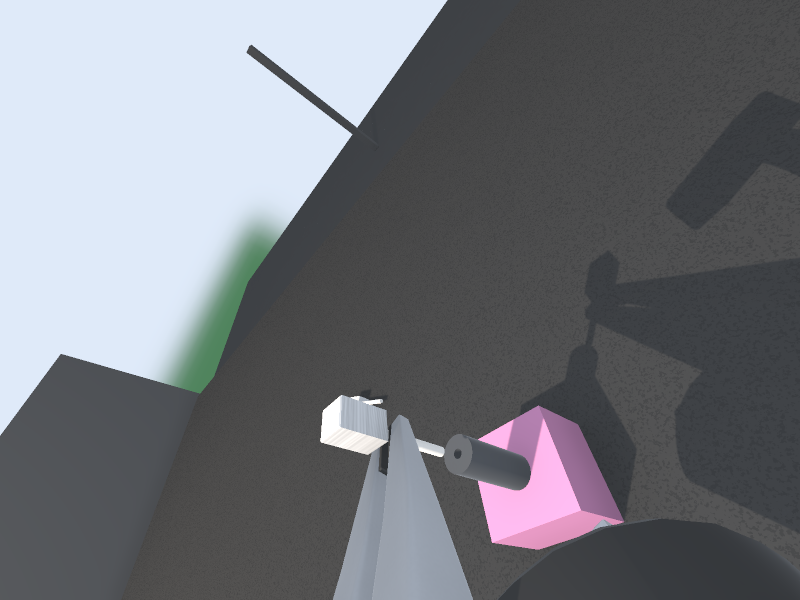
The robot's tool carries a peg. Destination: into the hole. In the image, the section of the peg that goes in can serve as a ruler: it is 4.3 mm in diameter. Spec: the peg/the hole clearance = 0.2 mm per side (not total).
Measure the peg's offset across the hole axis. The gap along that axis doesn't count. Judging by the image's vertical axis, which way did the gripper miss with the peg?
Down
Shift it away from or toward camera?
Away
